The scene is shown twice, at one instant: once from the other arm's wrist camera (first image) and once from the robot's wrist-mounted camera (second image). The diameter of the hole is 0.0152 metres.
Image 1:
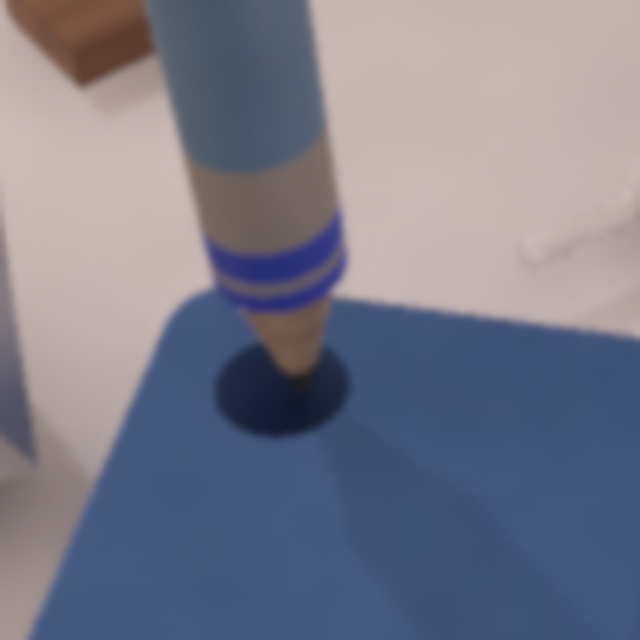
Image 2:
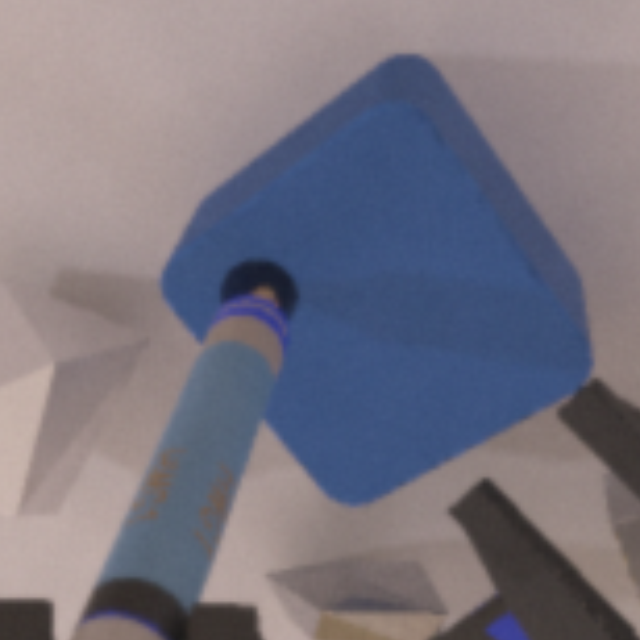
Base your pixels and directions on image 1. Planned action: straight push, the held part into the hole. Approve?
Not yet. Swing the held part's rear end 3 degrees to the right, pivoting on its leading end. Shift the held part 2.3 mm to the left and 0.6 mm away from the viewer. Then slide it straight in.

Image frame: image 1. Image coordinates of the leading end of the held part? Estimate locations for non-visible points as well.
[303, 387]

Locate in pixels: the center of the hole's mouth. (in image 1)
[282, 386]

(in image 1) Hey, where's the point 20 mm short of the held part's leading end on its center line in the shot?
[276, 245]

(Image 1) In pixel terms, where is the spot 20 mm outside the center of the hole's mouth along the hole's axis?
[262, 244]

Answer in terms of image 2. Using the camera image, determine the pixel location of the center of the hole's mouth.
[258, 296]

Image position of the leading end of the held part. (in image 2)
[268, 288]

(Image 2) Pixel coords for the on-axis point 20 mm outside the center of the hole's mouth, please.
[242, 340]

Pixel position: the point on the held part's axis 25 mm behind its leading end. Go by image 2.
[243, 350]

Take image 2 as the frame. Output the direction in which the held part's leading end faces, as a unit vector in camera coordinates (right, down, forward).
[0.26, -0.59, 0.76]

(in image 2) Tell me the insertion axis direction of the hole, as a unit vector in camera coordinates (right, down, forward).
[0.24, -0.56, 0.79]

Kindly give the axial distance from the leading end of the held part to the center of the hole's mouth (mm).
0.2

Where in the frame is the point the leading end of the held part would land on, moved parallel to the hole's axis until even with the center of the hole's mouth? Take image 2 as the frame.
[268, 288]

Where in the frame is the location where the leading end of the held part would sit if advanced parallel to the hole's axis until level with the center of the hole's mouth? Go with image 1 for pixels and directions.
[303, 388]
